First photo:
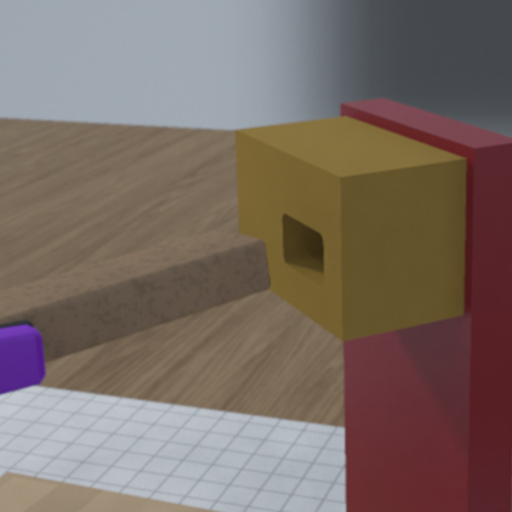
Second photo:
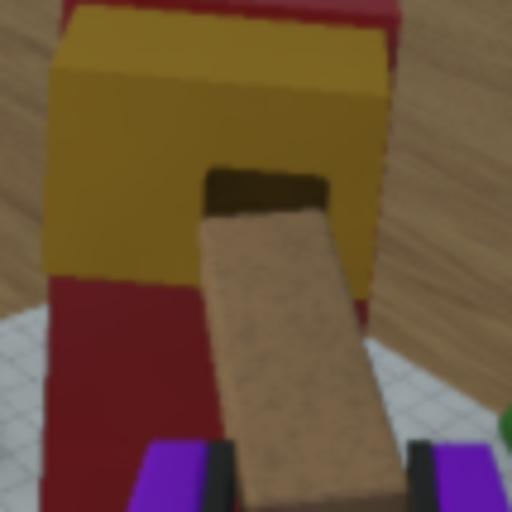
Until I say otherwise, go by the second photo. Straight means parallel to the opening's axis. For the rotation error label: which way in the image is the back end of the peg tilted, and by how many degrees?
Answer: Right, 9°
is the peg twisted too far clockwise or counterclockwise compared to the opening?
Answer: counterclockwise
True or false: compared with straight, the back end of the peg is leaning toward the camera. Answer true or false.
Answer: false
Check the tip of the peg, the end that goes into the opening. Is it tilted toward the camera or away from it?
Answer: Toward the camera
